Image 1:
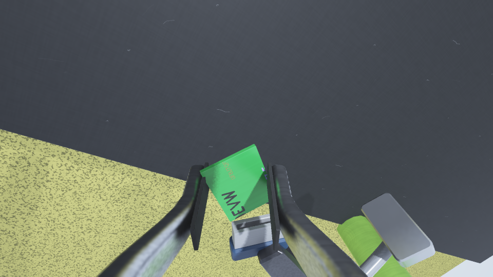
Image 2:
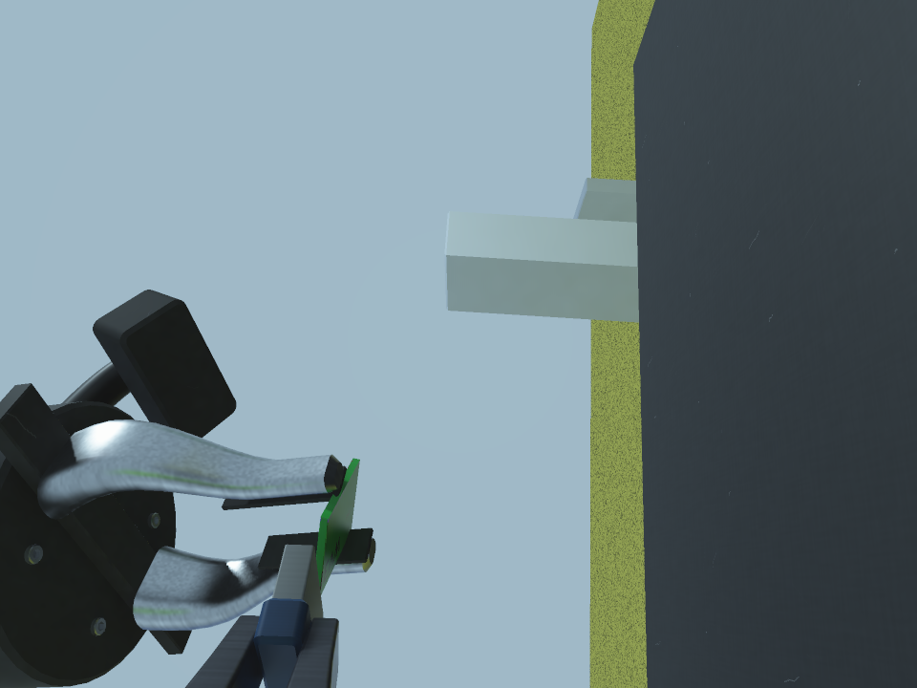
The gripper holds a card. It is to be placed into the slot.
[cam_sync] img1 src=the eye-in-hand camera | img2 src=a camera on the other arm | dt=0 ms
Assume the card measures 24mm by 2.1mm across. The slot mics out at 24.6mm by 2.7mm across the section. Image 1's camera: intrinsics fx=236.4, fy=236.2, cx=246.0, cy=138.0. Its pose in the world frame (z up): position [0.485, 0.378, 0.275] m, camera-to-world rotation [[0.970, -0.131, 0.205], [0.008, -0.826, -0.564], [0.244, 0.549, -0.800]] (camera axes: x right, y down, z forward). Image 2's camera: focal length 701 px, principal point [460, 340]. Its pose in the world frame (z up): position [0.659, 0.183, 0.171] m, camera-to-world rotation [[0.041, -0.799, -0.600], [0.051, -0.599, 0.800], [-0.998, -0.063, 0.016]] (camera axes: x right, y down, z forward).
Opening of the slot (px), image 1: [261, 221]
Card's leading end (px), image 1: [253, 208]
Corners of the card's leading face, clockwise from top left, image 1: [229, 218], [274, 195], [276, 197], [230, 222]
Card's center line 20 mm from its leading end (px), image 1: [238, 179]
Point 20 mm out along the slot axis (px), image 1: [263, 194]
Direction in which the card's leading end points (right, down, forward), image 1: [0.33, 0.78, 0.54]
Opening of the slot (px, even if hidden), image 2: [305, 582]
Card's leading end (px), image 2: [319, 558]
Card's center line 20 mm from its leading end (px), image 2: [341, 516]
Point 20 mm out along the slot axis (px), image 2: [319, 514]
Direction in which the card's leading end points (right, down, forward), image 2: [-0.11, 0.30, -0.95]
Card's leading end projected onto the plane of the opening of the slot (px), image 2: [313, 592]
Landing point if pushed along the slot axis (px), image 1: [252, 220]

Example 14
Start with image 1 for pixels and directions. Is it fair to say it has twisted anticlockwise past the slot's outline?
Yes

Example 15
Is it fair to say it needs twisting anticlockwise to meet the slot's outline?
No

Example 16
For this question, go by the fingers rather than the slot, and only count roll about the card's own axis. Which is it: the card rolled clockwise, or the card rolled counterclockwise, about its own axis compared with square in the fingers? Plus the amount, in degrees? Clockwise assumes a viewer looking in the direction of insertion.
19° counterclockwise

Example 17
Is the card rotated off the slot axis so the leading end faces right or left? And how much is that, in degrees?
20° right

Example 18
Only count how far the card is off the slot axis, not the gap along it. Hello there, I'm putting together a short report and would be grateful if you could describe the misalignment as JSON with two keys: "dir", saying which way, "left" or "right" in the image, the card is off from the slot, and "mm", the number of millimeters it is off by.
{"dir": "left", "mm": 4}

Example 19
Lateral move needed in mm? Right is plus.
4 mm

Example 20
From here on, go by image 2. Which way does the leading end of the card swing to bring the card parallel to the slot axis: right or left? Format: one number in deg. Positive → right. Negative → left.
10
